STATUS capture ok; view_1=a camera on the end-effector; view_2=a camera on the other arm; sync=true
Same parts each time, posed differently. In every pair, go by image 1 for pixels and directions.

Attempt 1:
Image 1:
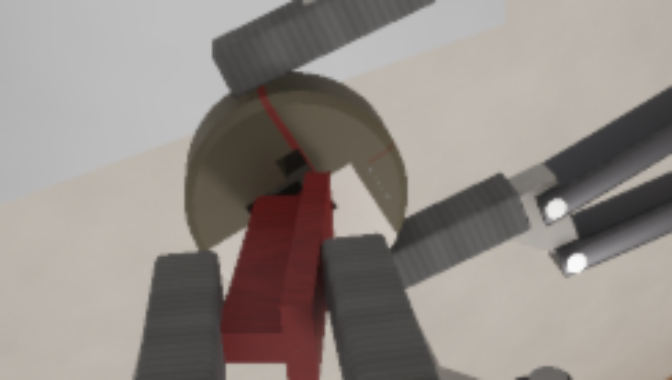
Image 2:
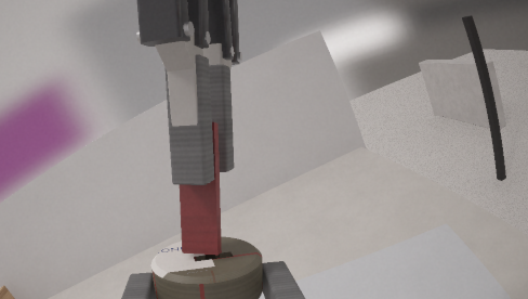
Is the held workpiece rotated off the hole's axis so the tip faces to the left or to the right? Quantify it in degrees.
10 deg right
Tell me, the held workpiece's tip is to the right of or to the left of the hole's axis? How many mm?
1 mm right
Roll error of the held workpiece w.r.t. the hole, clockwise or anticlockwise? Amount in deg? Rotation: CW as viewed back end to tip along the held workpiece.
28 deg clockwise
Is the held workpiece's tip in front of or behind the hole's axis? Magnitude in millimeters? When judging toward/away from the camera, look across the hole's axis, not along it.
2 mm behind
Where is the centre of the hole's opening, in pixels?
x=285, y=198
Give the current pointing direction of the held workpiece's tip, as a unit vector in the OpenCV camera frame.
[0.09, -0.38, 0.92]

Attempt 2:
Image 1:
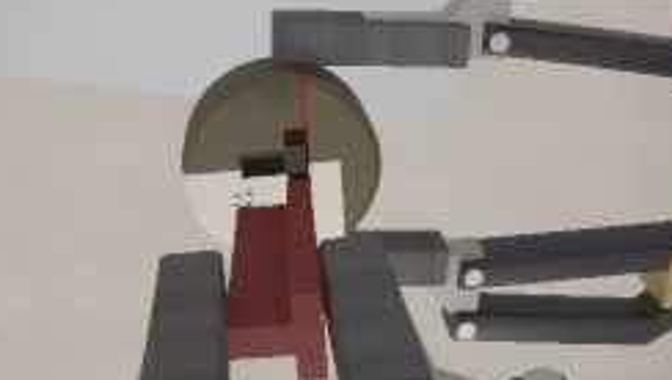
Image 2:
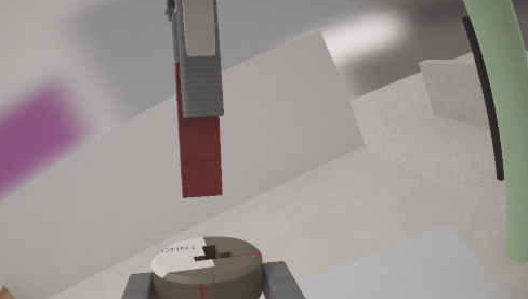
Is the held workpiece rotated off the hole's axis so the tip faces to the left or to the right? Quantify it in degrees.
3 deg right
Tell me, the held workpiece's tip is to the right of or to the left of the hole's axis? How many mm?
1 mm left
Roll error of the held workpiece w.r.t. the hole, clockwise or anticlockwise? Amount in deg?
0 deg
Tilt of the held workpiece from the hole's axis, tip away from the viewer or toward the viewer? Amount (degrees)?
2 deg away
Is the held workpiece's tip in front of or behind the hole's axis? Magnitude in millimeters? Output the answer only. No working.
2 mm behind
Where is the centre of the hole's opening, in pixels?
x=274, y=163
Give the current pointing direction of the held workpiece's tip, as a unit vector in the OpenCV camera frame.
[-0.02, -0.32, 0.95]

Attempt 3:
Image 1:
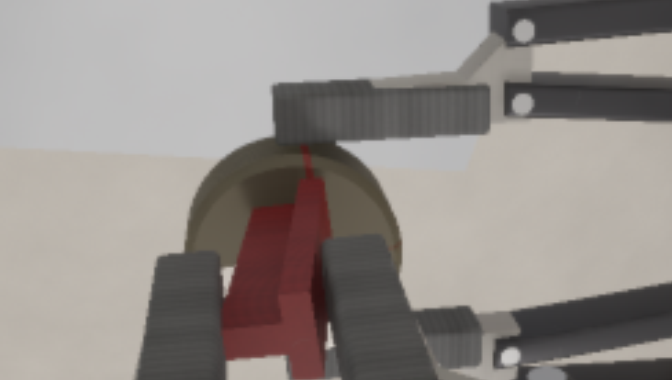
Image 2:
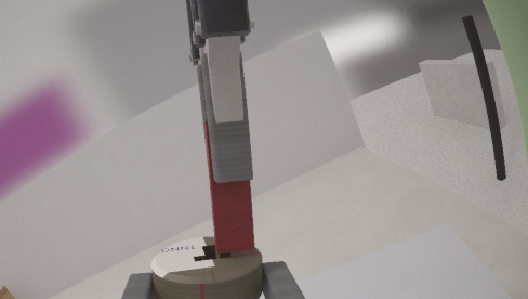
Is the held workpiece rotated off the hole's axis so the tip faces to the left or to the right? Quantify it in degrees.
8 deg right
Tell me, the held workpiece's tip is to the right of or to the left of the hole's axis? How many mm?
2 mm right
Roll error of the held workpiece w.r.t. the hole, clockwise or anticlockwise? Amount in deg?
0 deg
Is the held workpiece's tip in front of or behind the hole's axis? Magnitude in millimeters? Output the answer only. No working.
8 mm in front
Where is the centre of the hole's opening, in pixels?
x=285, y=253
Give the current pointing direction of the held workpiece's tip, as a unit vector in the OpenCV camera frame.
[0.07, -0.32, 0.95]

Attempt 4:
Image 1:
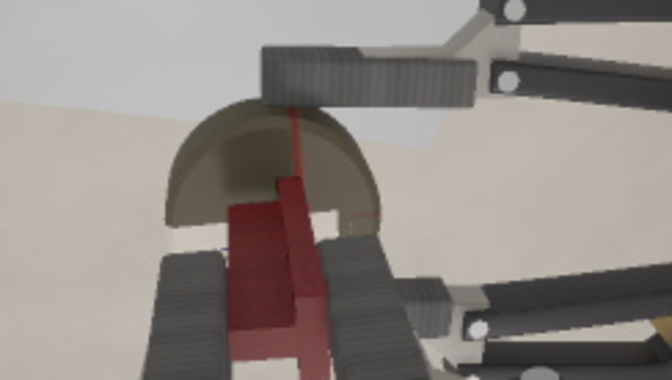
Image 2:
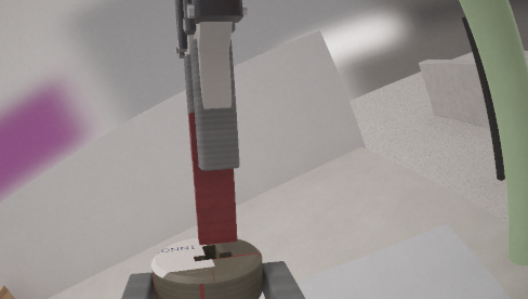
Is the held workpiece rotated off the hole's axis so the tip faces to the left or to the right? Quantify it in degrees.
1 deg right
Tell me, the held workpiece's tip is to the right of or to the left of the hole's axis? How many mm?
0 mm
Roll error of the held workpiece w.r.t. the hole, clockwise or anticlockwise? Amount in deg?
2 deg clockwise
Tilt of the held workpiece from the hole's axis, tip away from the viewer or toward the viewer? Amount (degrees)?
1 deg away
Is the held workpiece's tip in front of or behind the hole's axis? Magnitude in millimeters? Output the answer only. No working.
2 mm in front
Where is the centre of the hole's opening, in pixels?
x=266, y=214
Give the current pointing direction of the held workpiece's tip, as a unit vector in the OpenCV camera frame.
[-0.07, -0.33, 0.94]
